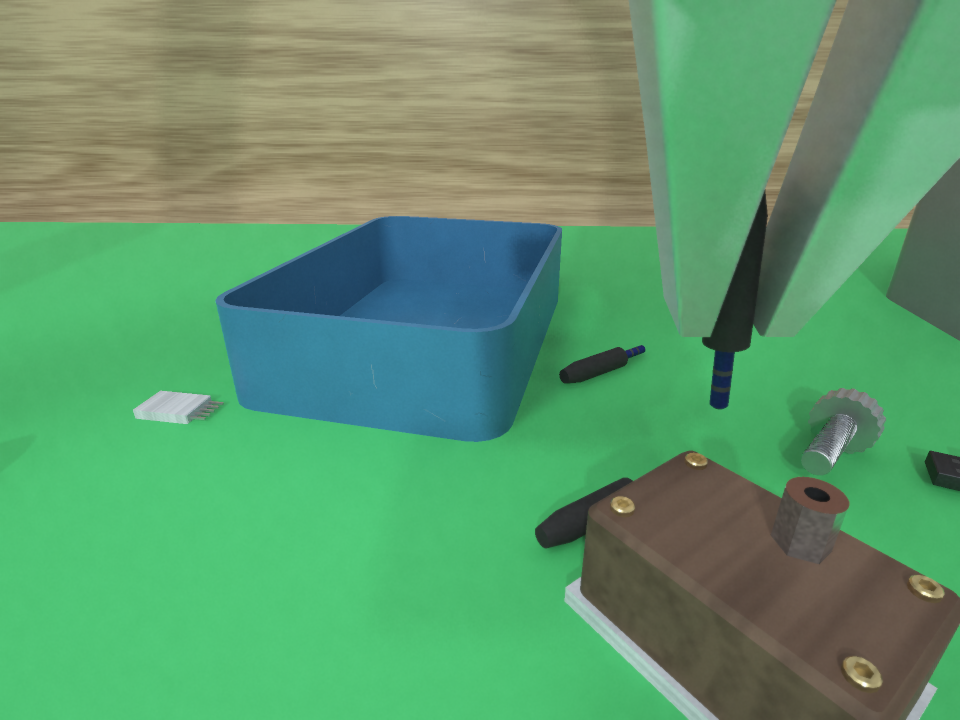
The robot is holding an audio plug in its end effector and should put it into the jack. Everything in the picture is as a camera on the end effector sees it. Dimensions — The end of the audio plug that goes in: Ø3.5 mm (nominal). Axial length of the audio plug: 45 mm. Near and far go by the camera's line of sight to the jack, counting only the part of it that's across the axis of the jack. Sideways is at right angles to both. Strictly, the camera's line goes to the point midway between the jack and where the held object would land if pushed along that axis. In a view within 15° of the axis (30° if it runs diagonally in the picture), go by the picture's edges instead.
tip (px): (718, 406)
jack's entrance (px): (816, 494)
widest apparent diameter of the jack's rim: 27 px
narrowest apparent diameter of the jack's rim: 13 px
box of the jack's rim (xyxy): [803, 487, 830, 502]
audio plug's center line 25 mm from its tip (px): (732, 287)
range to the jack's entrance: 11.6 cm
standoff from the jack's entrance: 7.2 mm
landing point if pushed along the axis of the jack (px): (712, 436)
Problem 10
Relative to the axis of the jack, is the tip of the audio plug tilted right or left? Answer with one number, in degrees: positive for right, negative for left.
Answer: 4
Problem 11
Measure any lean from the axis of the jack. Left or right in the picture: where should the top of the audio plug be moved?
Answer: Right
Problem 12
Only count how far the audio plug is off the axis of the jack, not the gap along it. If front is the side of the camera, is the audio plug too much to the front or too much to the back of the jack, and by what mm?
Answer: Too much to the back, 9.2 mm.
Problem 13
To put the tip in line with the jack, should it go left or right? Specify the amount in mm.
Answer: right, 19.4 mm
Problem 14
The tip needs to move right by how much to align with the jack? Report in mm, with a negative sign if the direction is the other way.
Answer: 19.4
